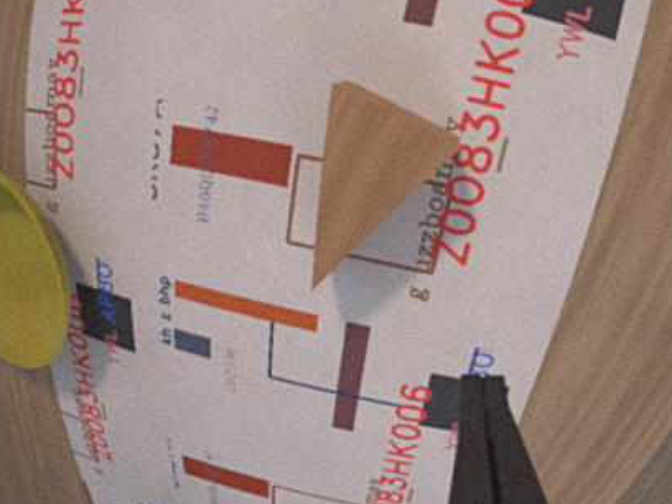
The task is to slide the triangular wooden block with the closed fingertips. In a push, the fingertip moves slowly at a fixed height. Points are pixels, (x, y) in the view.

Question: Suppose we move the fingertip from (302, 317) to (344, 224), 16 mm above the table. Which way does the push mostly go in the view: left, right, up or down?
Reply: up

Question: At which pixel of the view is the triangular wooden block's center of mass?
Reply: (370, 169)

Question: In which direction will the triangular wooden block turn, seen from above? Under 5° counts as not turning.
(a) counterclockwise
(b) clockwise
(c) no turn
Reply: c
